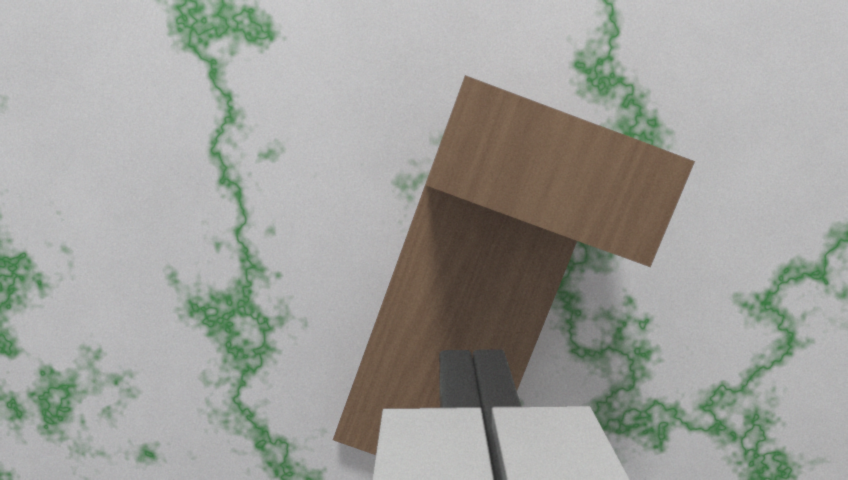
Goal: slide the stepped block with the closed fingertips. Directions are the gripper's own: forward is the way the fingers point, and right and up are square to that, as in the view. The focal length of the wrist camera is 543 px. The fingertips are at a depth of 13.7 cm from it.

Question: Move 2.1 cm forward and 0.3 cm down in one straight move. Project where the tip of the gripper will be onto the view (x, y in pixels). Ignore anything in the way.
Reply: [465, 356]

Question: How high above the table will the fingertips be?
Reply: 4.0 cm

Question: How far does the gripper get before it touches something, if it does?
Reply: All the way

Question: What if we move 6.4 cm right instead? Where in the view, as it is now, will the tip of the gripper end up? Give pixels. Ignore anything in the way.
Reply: [726, 379]

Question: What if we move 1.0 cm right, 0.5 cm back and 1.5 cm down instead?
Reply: [513, 449]
